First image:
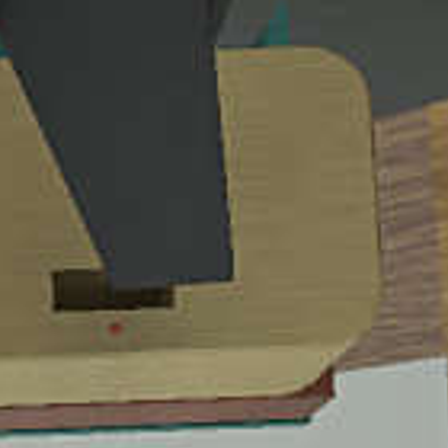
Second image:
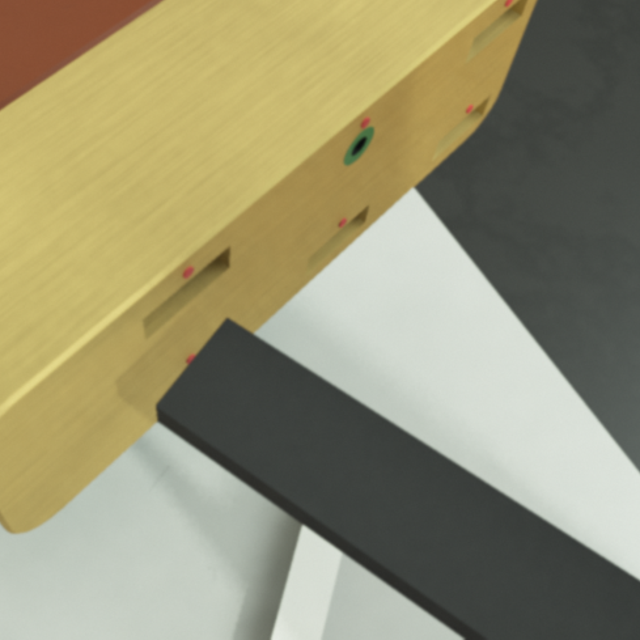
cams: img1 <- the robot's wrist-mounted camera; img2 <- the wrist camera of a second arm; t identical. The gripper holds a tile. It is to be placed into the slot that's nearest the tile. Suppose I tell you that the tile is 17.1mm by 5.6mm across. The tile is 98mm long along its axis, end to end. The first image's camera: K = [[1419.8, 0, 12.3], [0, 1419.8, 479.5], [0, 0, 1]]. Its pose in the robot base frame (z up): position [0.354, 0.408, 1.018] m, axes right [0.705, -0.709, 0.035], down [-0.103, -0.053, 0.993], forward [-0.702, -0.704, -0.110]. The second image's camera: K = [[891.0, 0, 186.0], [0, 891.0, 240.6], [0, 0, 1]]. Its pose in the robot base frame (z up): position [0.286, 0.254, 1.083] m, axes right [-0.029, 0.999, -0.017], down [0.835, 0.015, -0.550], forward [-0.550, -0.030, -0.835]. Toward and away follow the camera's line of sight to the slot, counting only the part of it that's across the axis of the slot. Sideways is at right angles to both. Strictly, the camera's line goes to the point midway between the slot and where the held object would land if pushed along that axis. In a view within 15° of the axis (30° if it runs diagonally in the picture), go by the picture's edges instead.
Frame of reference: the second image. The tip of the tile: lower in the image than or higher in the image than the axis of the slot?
Lower
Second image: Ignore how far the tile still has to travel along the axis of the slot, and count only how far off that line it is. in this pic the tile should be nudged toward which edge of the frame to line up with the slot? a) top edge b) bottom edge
a
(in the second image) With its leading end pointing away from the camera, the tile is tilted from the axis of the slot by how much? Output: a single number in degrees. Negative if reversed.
-3
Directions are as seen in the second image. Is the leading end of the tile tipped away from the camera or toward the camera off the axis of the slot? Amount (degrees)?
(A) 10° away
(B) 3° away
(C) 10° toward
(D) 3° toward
D
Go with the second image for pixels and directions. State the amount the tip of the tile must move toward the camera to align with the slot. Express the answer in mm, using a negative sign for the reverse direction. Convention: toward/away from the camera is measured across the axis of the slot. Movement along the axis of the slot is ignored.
-2.2
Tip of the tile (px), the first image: (173, 267)
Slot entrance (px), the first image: (112, 289)
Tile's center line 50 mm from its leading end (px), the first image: (142, 152)
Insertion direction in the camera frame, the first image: [0.02, 0.11, 0.99]
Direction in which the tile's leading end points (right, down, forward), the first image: [0.18, 0.10, 0.98]
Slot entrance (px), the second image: (188, 292)
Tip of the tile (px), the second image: (191, 368)
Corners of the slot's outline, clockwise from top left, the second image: (142, 319), (230, 245), (229, 267), (145, 340)
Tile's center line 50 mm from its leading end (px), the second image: (515, 585)
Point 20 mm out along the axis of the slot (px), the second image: (287, 379)
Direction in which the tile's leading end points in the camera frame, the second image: [-0.80, -0.49, 0.34]
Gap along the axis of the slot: 9.1 mm
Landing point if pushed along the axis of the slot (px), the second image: (148, 328)
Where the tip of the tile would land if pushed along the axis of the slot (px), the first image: (167, 283)
